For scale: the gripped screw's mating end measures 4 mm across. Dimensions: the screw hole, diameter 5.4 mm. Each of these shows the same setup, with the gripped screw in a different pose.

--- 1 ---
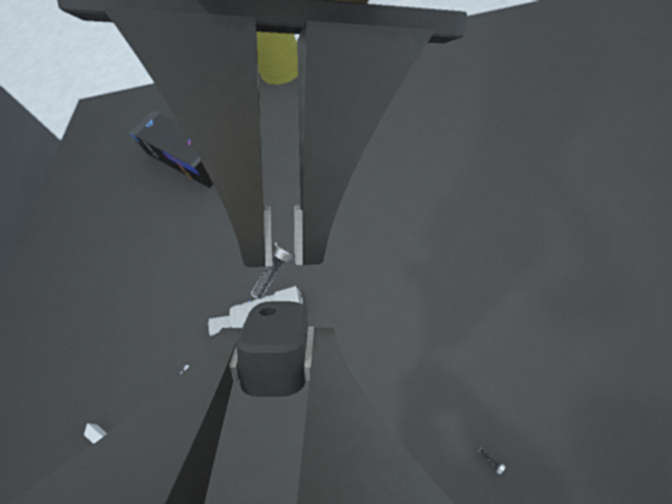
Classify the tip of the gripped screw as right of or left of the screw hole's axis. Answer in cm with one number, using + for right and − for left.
-0.3

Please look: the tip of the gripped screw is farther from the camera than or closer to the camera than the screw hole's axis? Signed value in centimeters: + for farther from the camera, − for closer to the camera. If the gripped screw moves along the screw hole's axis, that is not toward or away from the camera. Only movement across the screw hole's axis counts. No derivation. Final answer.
0.2

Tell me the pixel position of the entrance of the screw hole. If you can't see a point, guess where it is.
(267,311)

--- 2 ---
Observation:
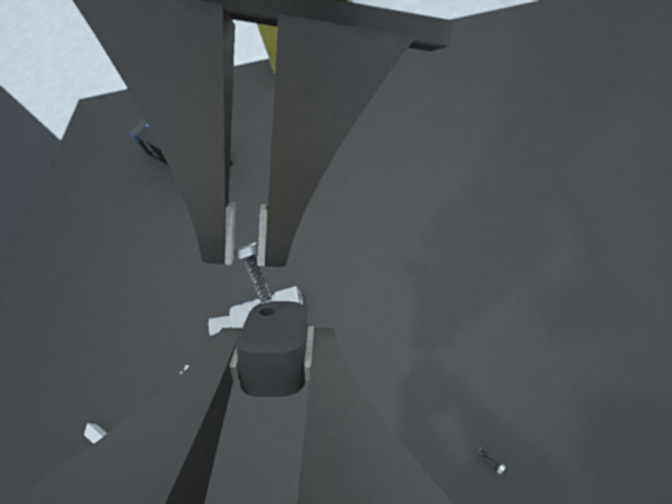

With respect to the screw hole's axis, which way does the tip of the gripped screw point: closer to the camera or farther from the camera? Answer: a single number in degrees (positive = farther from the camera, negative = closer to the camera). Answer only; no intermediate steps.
-11

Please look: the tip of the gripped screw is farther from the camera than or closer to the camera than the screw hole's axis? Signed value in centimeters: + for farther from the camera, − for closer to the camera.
-0.2

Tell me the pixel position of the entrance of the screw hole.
(267,311)

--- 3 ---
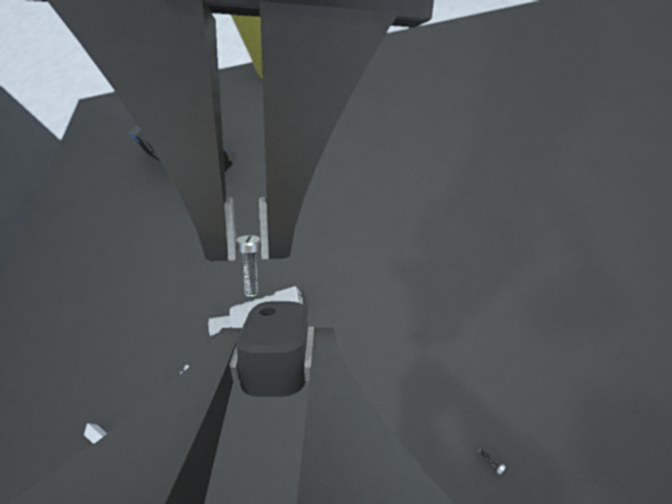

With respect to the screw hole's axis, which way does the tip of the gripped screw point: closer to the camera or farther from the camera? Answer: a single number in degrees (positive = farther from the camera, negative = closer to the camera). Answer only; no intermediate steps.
3

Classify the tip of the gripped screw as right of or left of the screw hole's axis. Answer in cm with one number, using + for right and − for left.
-0.5

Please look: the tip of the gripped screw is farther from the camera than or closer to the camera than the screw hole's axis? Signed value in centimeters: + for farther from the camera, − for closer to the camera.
0.2

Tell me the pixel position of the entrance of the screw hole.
(267,311)

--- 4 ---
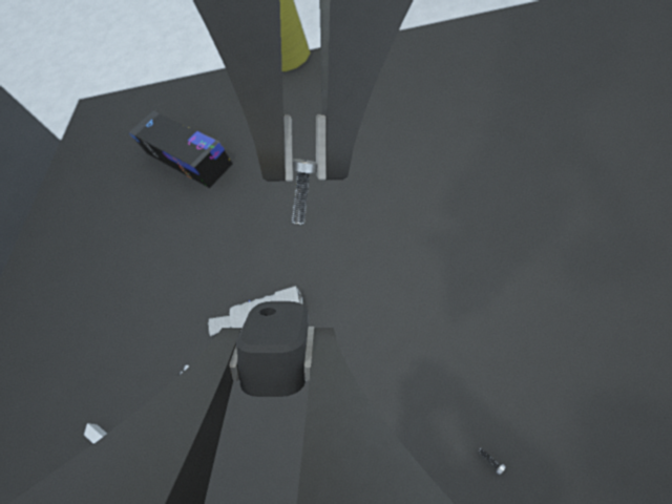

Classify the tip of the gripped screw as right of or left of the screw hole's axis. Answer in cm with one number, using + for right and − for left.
1.1

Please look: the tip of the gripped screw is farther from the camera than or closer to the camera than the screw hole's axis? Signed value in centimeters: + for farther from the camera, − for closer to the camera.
0.1

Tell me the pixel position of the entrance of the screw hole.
(267,311)

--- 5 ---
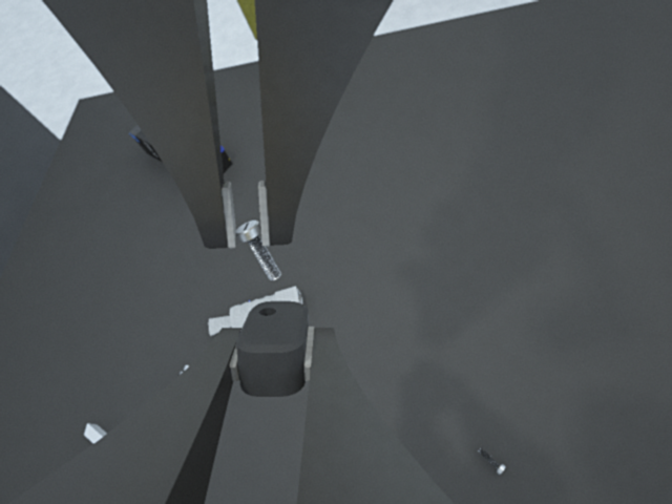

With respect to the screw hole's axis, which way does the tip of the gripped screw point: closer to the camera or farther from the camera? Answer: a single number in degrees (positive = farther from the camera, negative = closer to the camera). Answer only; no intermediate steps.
4

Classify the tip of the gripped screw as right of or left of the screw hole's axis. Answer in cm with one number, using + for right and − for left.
0.3

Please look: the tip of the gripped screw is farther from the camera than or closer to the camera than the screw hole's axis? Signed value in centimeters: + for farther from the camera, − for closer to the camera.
-0.1

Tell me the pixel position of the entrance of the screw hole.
(267,311)

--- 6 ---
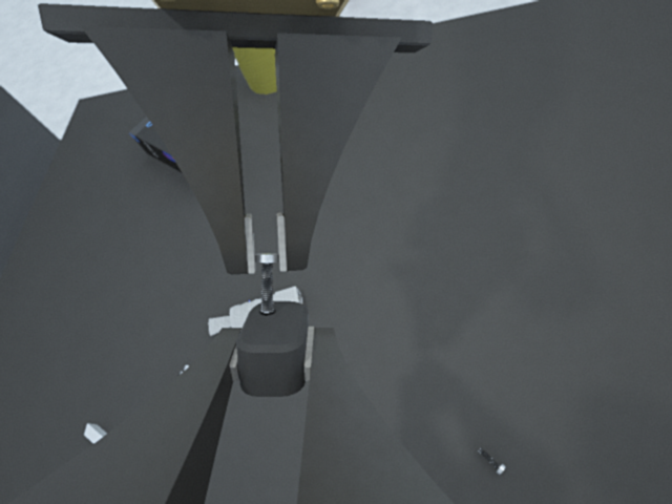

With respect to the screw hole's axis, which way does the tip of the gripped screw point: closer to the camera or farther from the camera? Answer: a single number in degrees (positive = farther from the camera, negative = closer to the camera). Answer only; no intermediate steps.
-19

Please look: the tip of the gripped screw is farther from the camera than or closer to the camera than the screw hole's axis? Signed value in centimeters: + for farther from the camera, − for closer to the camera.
-0.1

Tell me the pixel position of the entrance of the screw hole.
(267,311)

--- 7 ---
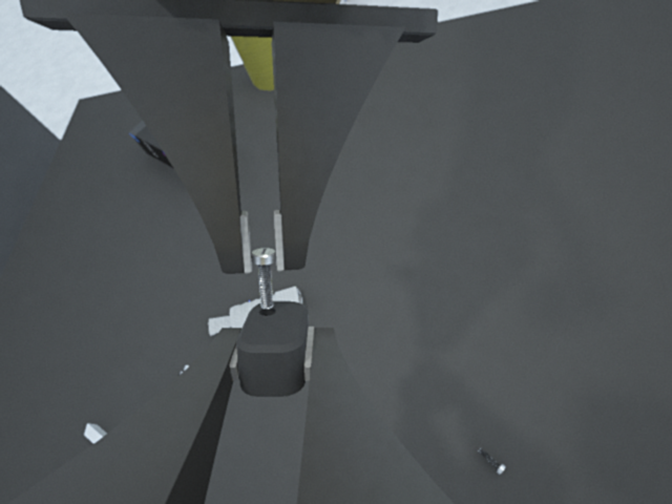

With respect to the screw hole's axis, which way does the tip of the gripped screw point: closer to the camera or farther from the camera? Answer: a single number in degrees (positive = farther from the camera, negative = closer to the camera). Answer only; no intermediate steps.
0

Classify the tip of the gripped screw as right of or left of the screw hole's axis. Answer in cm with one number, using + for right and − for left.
0.0

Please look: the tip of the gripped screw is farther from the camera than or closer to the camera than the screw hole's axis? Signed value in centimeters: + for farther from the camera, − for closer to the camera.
0.0

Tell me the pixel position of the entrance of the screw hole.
(267,311)
